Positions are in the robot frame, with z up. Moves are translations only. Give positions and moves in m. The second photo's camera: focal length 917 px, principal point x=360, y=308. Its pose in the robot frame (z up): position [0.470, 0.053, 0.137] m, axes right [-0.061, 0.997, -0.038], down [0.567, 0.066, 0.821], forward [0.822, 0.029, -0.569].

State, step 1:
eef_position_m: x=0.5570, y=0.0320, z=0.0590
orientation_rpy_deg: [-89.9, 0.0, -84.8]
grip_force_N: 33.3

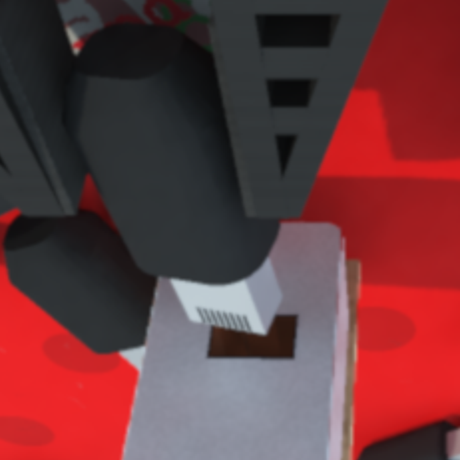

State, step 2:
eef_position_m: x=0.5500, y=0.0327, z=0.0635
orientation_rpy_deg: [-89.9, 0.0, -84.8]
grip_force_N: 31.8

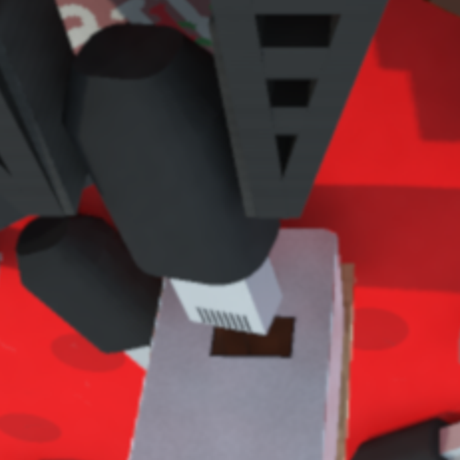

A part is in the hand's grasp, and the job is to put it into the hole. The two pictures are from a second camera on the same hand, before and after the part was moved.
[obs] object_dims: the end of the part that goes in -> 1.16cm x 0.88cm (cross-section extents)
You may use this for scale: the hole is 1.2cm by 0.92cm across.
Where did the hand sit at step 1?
x=0.5570, y=0.0320, z=0.0590

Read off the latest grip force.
31.8 N

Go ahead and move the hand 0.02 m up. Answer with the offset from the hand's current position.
x=0.0000, y=0.0000, z=0.0200
